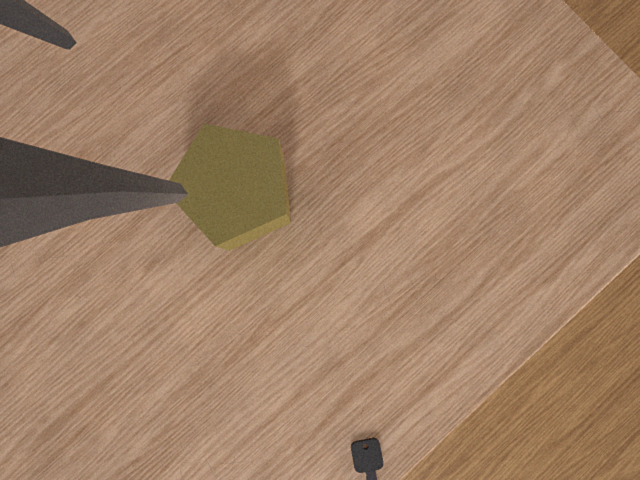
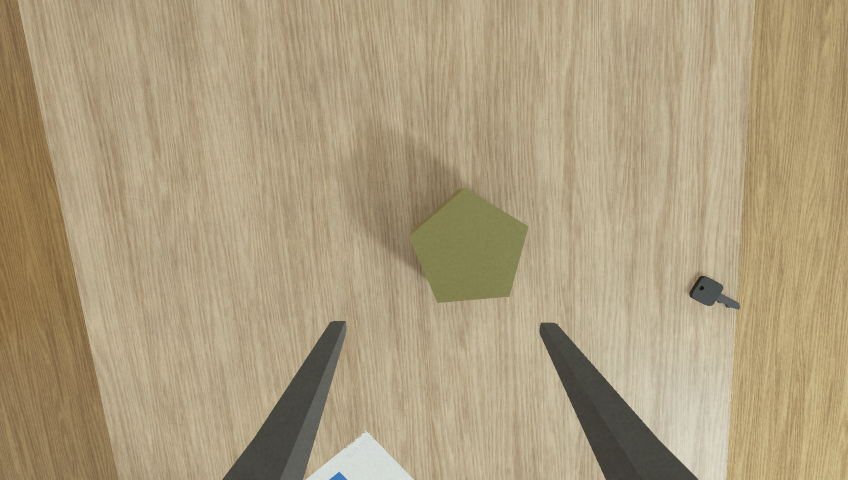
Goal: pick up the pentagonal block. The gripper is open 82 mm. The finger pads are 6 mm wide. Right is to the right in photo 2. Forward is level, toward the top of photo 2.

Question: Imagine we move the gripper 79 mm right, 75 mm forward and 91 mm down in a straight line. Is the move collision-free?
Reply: Yes
